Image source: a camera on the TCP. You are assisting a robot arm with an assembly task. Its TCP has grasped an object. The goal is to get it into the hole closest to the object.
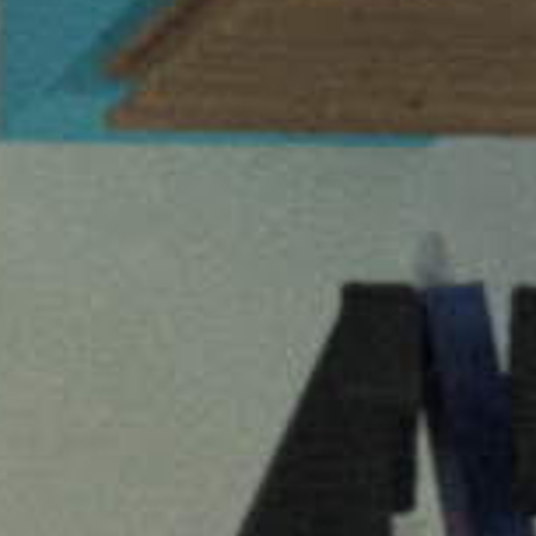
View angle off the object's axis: 80°
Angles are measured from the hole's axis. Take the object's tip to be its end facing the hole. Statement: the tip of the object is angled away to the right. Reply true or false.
false
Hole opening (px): (412, 105)
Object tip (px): (430, 233)
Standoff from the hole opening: 13.0 mm
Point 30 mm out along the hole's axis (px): (441, 419)
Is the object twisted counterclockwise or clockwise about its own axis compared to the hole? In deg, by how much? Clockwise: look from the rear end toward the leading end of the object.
Hard to tell from this view: probably between 29° clockwise and 13° counterclockwise. I'd look again from closer, or from another side.
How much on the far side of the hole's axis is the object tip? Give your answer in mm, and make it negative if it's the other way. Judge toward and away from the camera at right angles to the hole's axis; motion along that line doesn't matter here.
-1.0
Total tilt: 7°
